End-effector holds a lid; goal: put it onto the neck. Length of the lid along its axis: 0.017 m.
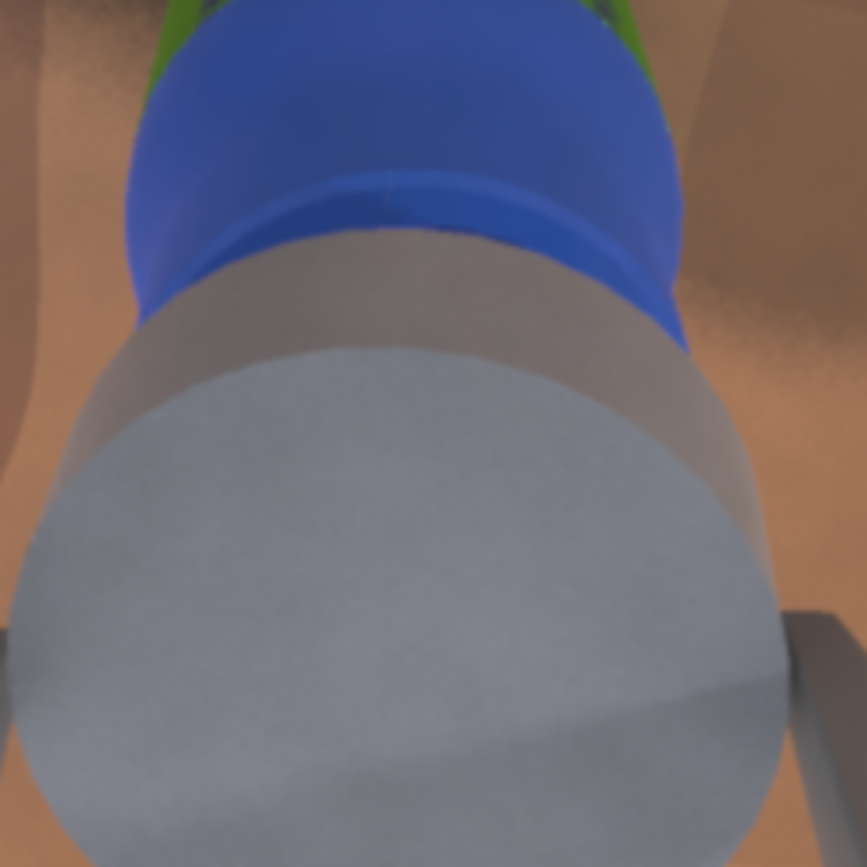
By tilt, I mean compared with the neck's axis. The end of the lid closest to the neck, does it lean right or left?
It leans right.
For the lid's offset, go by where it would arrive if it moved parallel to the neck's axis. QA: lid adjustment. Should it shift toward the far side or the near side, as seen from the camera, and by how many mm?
Far side, 4.2 mm
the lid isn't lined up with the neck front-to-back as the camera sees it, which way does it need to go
back, away from the camera
